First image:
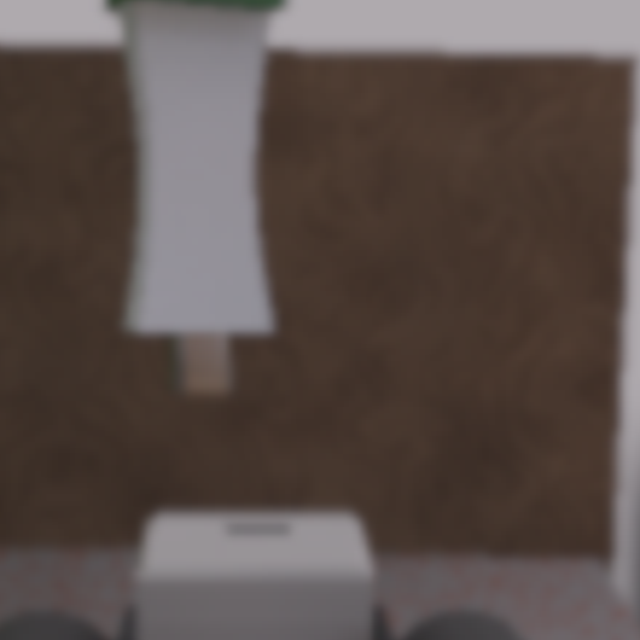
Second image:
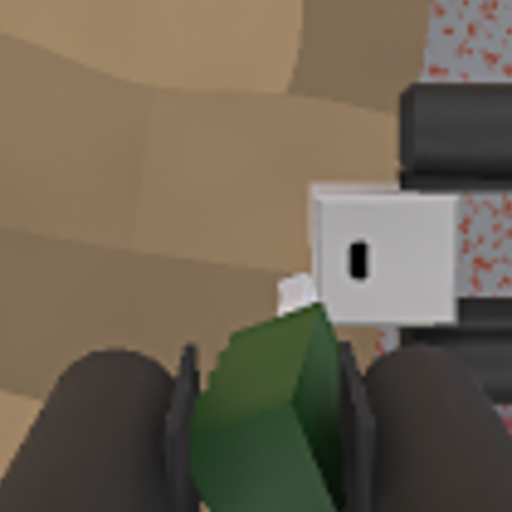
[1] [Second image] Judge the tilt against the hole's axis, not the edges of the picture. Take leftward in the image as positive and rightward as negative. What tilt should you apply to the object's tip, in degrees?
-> 6°

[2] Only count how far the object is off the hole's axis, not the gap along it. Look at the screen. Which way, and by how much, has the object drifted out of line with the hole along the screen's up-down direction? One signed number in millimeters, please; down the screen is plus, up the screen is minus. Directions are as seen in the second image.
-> +5 mm

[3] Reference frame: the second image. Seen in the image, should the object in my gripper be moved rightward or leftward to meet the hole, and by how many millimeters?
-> Rightward, 7 mm

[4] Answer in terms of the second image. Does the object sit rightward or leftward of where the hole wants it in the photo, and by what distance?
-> Leftward, 7 mm
